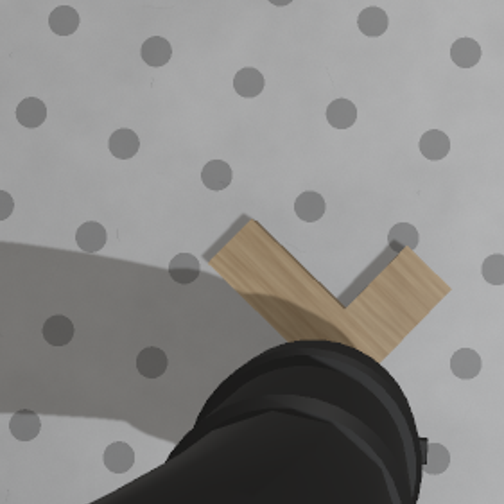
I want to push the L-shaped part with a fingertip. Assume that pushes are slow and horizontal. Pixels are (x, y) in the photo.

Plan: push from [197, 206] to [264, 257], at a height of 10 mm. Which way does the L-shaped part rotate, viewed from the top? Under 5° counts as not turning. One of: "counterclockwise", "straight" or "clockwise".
straight
